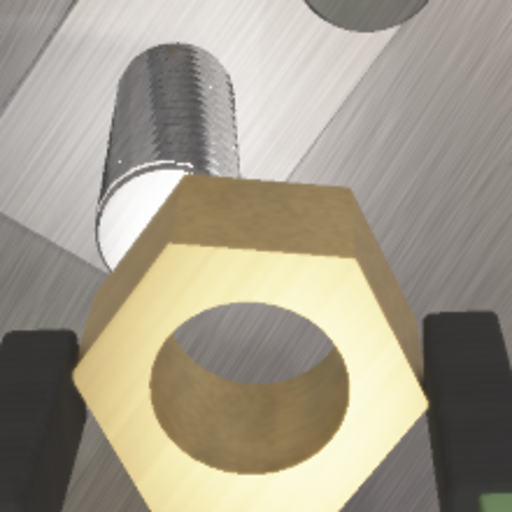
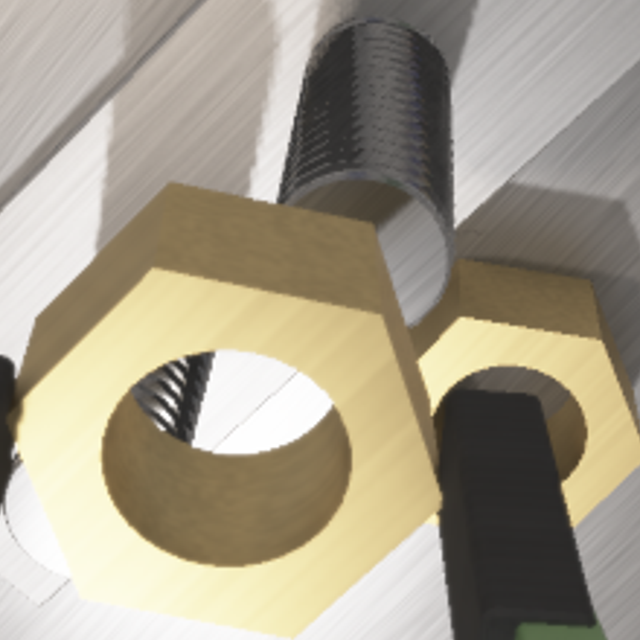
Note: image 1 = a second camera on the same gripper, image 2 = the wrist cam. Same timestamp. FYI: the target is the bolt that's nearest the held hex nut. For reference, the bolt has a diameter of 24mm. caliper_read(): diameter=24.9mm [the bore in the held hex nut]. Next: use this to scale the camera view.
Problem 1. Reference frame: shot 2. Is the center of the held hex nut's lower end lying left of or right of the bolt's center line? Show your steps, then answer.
Leading end at [234, 356], bolt at [359, 259]
Gap along the axis ≈ 25.6 mm
Pushed straight on, it lands at [258, 251]
Its miss has a component of 100.8 px left
Scale that way ≈ 8.05 px/mm
Offset = 100.8 / 8.05 = 12.5 mm
Answer: Left

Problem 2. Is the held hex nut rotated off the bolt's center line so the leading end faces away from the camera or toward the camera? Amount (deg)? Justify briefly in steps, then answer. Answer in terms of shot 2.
If it were straight, the held hex nut would be seen about 31° from end-on
It's seen about 30° from end-on
Its back end leans 31 - 30 = 1° toward the camera, so its leading end points away from the camera
Answer: Away, 1°

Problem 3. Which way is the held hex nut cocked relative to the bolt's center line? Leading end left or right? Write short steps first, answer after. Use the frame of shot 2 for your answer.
Leading end at [234, 356]
20 mm back along its center line: [226, 459]
If it were straight, that would be at [210, 458]
The difference has a component of 15.9 px right
At about 10.1 px/mm, that's 15.9 / 10.1 = 1.6 mm
Its back end leans asin(1.6 / 20) = 5° that way, so its leading end points left
Answer: Left

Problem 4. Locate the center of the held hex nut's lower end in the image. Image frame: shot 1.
[256, 306]

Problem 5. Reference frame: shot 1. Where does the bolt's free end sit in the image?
[169, 234]

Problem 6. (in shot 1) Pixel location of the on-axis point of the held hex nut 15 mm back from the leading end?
[251, 366]

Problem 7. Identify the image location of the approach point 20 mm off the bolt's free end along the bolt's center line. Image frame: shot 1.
[166, 297]

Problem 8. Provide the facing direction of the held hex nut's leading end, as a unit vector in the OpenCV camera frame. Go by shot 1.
[0.02, -0.32, 0.95]

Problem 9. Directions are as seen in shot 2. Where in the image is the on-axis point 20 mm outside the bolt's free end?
[350, 339]

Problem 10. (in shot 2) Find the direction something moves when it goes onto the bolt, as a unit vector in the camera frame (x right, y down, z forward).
[0.10, -0.32, 0.94]

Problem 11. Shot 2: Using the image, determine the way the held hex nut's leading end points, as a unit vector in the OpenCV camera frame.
[0.02, -0.32, 0.95]

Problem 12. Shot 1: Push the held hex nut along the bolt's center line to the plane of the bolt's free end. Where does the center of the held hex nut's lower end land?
[249, 224]

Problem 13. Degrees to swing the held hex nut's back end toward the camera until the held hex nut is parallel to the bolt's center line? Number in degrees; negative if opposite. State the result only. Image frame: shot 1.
+1
